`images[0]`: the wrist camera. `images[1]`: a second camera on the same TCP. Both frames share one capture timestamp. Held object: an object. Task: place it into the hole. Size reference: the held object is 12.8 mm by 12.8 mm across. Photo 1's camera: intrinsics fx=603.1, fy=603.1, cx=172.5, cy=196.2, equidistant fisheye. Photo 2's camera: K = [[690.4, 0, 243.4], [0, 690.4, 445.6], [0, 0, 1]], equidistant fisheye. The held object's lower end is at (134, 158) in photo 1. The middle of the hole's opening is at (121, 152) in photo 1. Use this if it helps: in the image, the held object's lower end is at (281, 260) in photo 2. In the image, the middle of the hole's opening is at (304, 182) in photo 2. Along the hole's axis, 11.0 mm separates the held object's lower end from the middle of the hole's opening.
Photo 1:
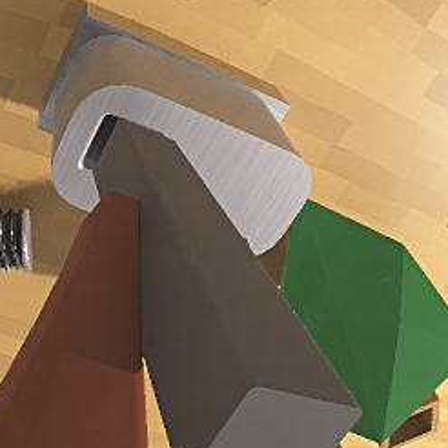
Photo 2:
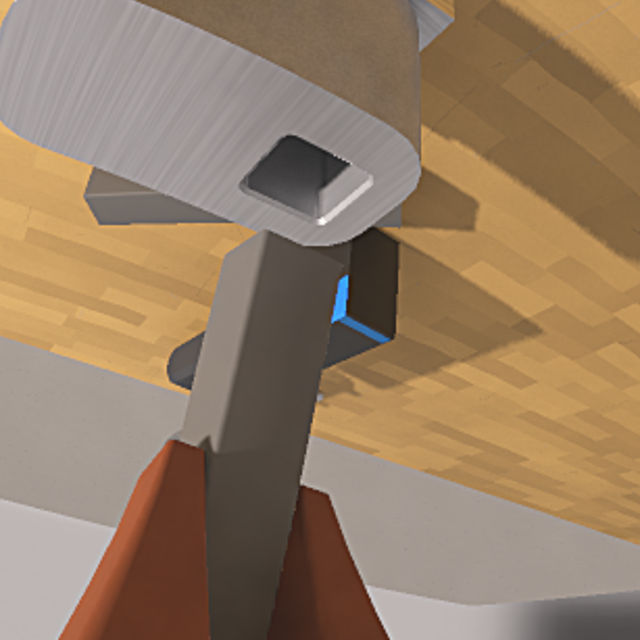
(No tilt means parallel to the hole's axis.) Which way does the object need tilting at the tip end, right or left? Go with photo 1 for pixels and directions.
Right
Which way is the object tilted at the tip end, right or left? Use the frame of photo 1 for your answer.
Left
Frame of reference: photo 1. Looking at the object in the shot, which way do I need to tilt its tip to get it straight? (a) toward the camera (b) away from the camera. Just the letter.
a
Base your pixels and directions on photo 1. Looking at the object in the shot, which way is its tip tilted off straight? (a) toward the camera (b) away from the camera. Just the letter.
b
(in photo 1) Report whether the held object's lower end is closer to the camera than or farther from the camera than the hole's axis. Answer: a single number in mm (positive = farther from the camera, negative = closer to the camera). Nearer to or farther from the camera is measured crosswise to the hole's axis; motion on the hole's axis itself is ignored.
-4
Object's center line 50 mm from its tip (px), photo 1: (199, 294)
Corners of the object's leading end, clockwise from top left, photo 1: (119, 116), (177, 141), (148, 197), (91, 174)
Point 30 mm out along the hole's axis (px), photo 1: (135, 234)
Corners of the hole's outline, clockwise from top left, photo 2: (287, 135), (373, 179), (319, 224), (239, 188)
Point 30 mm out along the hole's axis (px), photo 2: (280, 368)
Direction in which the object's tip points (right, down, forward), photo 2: [0.21, -0.96, 0.16]
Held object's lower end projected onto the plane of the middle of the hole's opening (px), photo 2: (290, 200)
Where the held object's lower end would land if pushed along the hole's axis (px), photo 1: (129, 133)
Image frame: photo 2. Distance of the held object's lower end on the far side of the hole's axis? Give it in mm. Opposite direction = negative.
5
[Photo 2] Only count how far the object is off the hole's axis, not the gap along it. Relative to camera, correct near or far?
Near
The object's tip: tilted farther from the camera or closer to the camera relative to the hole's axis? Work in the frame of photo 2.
Closer
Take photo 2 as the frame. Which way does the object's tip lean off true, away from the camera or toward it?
Toward
